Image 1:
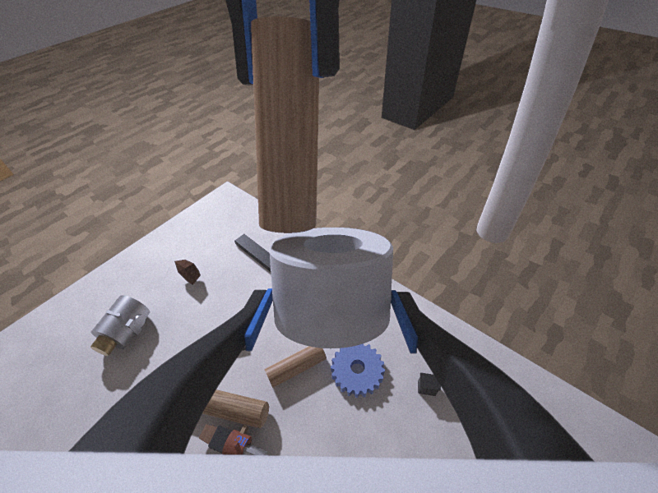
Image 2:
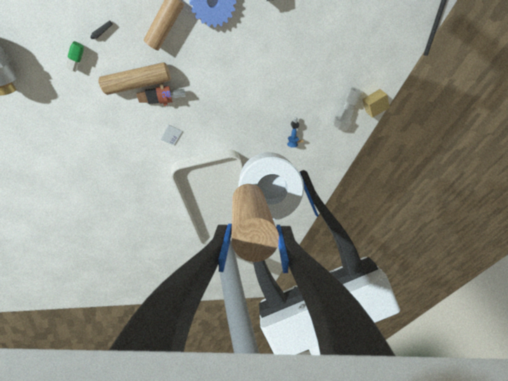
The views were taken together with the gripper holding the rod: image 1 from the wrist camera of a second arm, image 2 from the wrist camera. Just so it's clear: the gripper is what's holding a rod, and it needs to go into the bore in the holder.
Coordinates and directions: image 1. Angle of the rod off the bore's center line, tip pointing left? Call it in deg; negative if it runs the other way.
2
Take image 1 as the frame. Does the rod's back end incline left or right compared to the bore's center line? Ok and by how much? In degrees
Right, 2 deg
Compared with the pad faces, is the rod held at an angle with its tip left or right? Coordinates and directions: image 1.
Left
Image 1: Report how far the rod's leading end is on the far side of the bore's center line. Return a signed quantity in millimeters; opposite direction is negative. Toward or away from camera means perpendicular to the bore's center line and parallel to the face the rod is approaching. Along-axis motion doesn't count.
3.7
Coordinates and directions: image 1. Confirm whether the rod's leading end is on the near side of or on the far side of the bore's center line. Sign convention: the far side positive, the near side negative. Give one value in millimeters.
3.7
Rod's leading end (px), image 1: (287, 224)
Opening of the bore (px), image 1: (333, 243)
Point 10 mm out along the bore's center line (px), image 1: (333, 217)
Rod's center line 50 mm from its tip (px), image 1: (286, 78)
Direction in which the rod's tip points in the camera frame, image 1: [-0.03, 0.94, 0.35]
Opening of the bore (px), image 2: (272, 189)
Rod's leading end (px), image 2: (248, 198)
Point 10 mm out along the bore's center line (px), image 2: (273, 193)
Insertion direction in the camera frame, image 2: [-0.02, -0.25, 0.97]
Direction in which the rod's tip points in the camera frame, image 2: [-0.07, -0.26, 0.96]
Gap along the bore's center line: 6.8 mm
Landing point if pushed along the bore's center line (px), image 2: (248, 196)
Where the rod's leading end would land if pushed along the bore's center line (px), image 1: (288, 241)
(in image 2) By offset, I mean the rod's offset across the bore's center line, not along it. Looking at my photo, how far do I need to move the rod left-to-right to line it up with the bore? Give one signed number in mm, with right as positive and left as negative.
+17.1 mm
